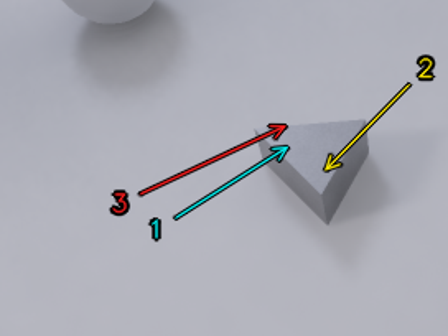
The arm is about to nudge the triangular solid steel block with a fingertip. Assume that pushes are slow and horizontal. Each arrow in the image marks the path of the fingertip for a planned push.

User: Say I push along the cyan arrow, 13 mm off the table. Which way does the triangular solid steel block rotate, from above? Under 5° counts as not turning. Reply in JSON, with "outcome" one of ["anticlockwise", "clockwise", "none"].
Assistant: {"outcome": "clockwise"}
